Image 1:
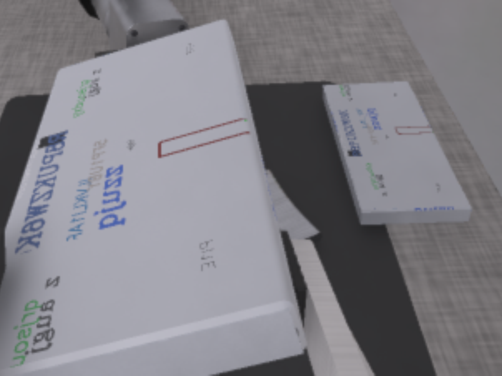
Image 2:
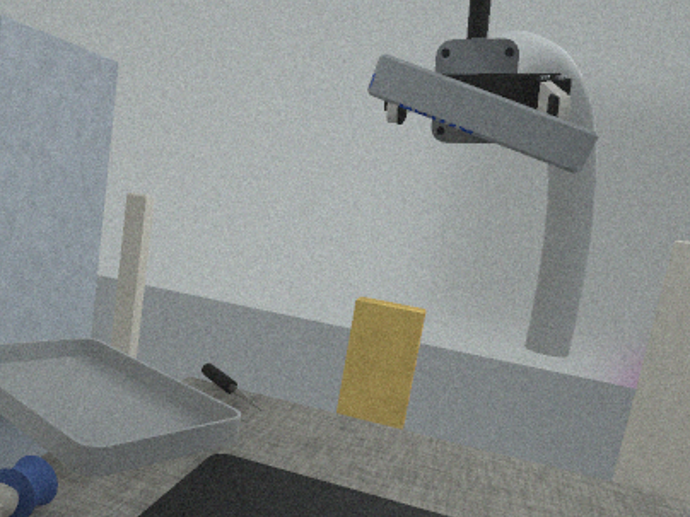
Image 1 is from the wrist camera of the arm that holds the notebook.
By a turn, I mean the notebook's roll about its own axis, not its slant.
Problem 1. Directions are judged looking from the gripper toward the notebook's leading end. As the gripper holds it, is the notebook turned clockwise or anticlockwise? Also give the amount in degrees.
20° anticlockwise

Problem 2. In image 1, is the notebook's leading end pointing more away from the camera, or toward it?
Away
